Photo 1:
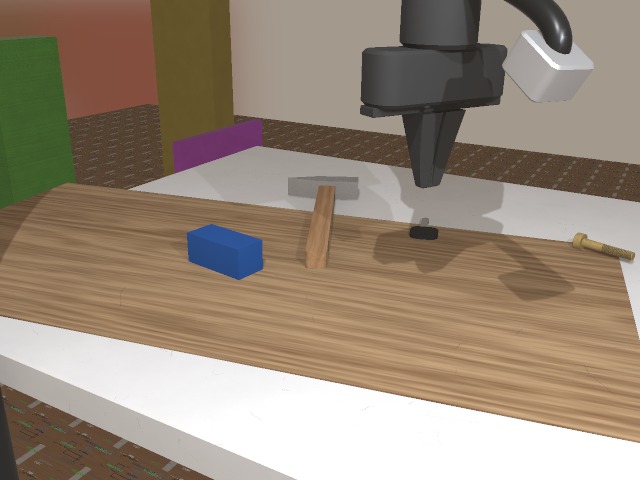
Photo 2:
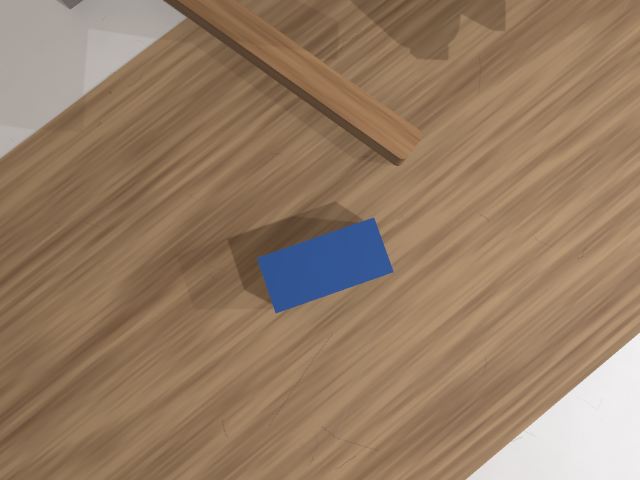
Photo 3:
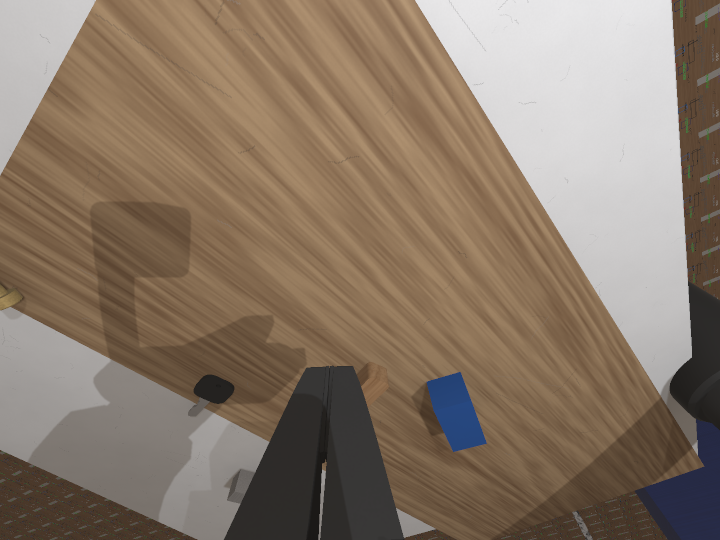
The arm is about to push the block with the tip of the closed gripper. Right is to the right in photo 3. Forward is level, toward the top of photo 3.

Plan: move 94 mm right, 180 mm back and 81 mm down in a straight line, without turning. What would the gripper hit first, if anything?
The block
